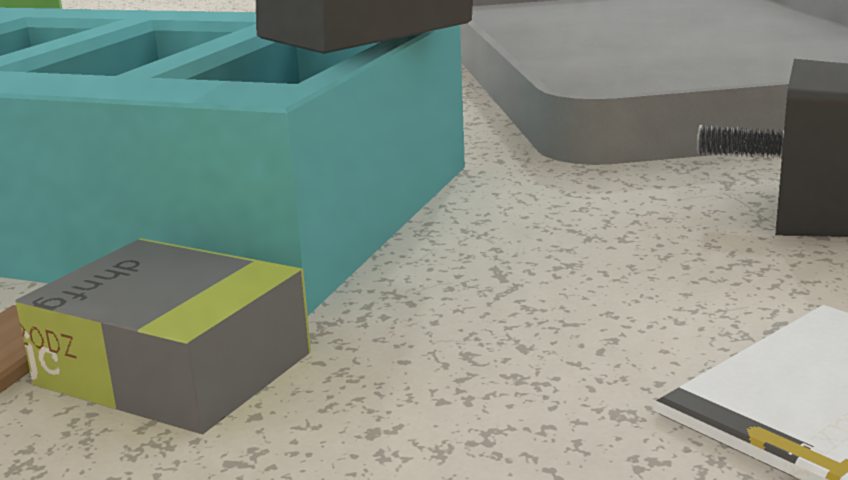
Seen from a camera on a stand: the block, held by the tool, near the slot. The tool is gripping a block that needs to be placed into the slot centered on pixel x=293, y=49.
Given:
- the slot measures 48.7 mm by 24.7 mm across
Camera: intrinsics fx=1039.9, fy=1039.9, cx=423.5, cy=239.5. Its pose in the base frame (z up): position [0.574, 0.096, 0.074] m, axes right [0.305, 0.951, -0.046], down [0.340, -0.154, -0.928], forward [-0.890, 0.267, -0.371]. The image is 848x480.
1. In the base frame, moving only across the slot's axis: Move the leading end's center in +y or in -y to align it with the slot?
-y
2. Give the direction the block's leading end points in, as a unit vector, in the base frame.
[-0.05, -0.07, -1.00]
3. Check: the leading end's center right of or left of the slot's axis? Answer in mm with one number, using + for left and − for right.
-15
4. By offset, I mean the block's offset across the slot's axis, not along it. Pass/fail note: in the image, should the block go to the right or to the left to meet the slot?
To the left
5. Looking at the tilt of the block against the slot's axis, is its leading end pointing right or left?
left
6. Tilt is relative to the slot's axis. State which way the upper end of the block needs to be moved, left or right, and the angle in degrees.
Left, 4 degrees
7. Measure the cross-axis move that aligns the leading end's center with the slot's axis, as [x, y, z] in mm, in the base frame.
[-4.3, -14.1, 0.0]
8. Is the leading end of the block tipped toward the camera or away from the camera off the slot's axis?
away
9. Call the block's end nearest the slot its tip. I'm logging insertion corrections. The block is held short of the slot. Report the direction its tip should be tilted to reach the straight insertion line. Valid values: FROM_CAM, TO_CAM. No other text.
TO_CAM
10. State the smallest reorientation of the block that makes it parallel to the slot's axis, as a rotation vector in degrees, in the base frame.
[4, -3, 0]
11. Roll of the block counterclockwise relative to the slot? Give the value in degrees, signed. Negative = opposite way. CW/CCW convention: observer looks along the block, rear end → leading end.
-20
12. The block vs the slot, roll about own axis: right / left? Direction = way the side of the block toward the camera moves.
left
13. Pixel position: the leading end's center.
(369, 30)
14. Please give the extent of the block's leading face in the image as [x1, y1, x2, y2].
[261, 11, 467, 53]
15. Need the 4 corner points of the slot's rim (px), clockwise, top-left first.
(166, 75), (294, 24), (400, 26), (292, 80)
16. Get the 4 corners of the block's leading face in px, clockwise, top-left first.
(261, 38), (406, 11), (467, 23), (323, 53)
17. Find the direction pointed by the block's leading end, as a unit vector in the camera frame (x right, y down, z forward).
[-0.03, 0.92, 0.39]
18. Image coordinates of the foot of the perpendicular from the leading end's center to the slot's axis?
(292, 34)
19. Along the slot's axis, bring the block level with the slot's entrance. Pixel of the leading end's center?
(370, 45)
